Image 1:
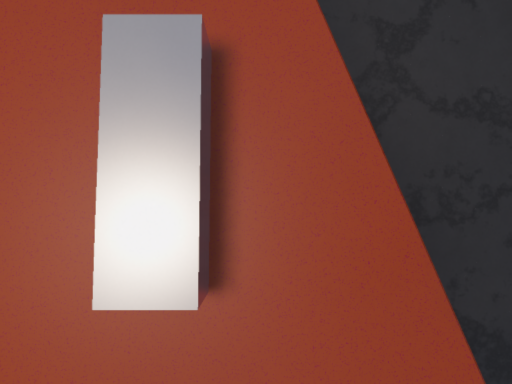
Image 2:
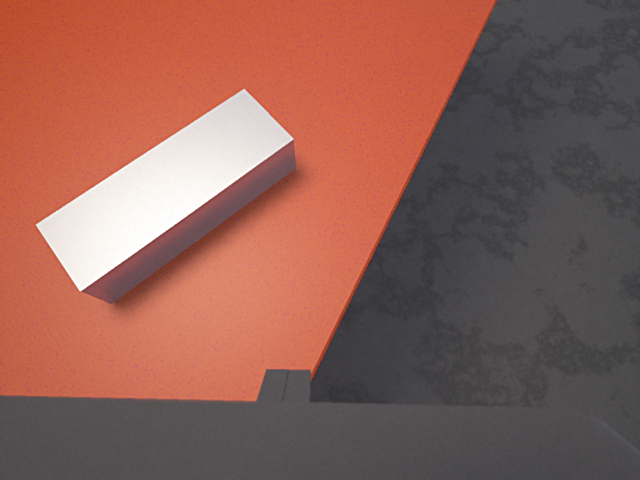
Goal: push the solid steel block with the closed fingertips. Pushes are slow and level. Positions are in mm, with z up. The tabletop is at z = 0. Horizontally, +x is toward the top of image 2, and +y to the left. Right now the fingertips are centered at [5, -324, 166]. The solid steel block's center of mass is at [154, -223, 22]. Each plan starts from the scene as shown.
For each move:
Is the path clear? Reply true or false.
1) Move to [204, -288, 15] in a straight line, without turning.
false
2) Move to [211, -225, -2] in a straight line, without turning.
false
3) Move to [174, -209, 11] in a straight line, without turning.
false
